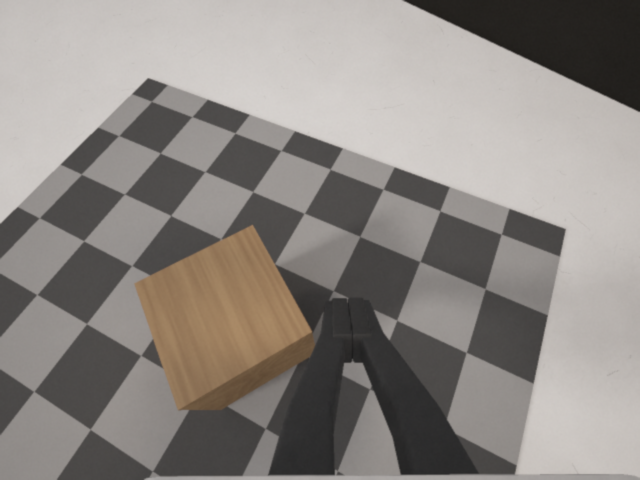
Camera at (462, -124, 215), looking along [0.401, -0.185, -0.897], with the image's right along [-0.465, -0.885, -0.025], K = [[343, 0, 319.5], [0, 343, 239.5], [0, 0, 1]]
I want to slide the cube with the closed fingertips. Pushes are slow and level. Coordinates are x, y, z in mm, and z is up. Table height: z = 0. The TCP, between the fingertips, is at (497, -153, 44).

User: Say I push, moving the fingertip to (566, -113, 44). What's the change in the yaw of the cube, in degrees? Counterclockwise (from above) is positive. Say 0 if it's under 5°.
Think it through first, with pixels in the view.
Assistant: The push goes from (347, 309) to (224, 235).
In the view, it goes mostly left.
The center of mass is at (236, 322). Projected to the push's height, it's at (230, 316).
The push's line passes above the center of mass.
Pushing left, above the center of mass, turns it counterclockwise.
Answer: 49

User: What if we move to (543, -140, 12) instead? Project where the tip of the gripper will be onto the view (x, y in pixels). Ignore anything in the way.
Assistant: (291, 268)

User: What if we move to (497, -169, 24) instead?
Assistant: (370, 305)

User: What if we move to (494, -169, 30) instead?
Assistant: (374, 307)

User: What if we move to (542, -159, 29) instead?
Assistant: (318, 246)
